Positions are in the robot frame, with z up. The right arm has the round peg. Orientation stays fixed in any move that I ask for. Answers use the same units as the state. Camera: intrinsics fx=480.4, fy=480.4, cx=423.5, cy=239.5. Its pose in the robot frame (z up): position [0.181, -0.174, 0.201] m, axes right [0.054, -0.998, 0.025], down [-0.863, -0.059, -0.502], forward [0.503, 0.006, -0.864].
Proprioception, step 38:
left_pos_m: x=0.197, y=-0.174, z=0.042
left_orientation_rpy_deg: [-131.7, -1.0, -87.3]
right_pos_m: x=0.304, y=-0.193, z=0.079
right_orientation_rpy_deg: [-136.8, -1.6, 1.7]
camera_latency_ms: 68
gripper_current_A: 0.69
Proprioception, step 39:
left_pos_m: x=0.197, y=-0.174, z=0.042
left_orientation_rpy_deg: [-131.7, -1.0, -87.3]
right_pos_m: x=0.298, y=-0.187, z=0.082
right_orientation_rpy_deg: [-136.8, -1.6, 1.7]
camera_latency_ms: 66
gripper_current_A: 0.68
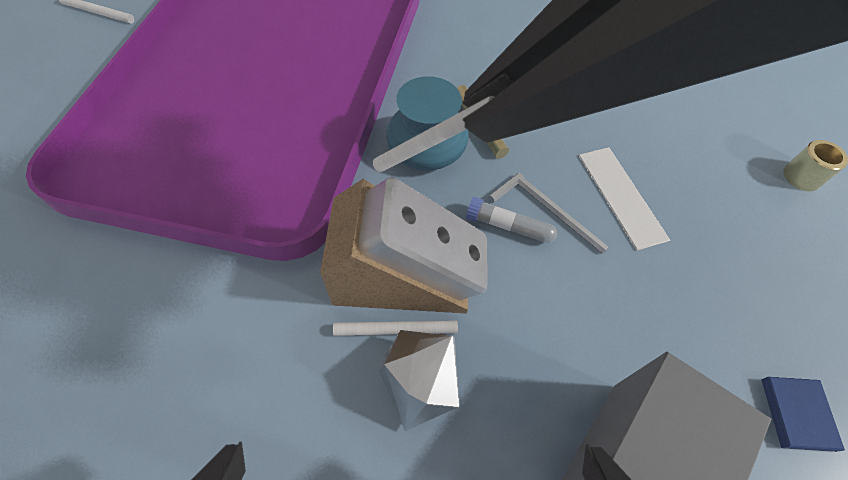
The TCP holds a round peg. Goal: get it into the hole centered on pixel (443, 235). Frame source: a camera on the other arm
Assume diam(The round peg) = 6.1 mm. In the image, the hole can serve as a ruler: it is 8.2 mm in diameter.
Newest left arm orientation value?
[-131.7, -1.0, -87.3]
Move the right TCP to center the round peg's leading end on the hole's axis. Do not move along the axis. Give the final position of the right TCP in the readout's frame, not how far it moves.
x=0.285, y=-0.217, z=0.054
